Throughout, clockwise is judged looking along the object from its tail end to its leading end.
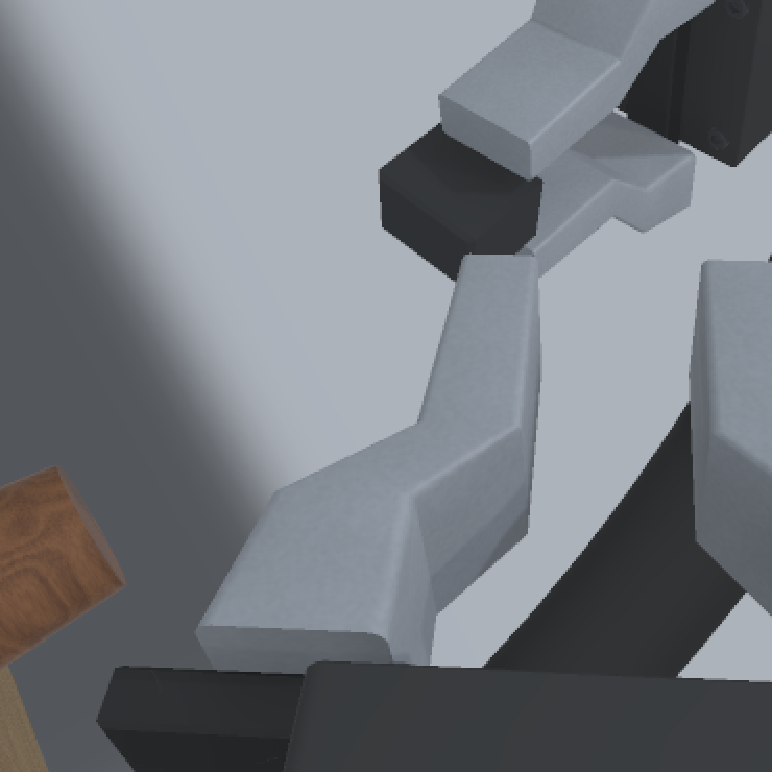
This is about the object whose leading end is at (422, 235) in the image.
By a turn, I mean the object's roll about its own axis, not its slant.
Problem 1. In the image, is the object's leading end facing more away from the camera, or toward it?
toward
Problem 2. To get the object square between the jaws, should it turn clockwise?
yes
